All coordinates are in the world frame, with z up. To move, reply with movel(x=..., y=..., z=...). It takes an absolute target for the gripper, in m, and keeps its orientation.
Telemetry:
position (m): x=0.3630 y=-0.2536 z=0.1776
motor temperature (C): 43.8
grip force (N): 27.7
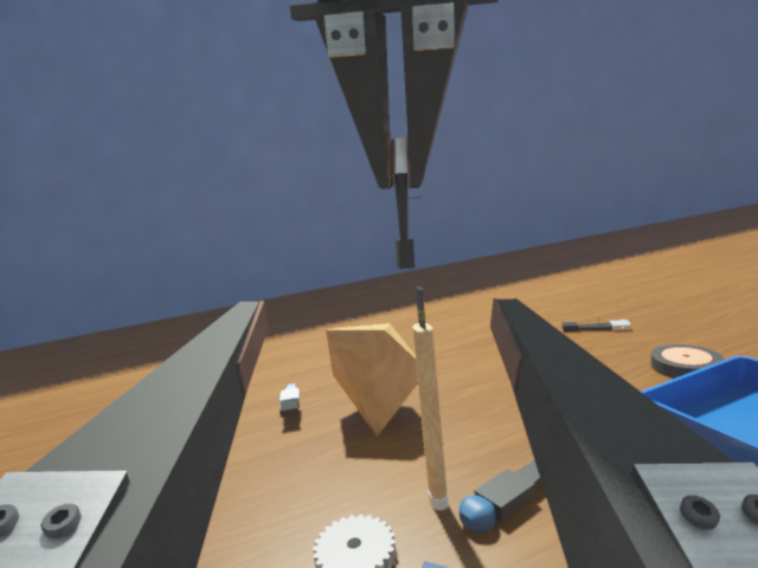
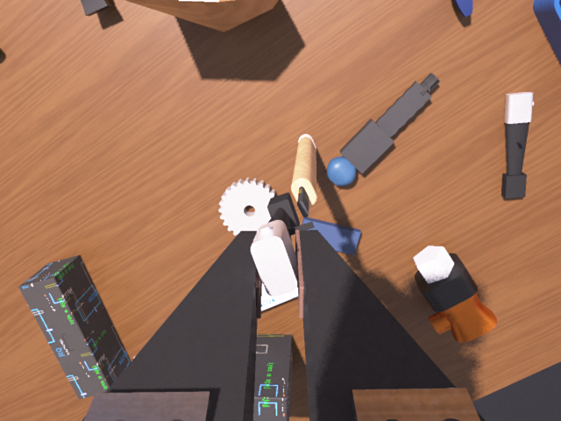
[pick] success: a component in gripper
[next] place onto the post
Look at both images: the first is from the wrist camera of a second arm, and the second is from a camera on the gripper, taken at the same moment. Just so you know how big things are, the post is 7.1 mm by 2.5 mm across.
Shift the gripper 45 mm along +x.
movel(x=0.4080, y=-0.2536, z=0.1776)

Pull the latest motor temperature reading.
43.8 C
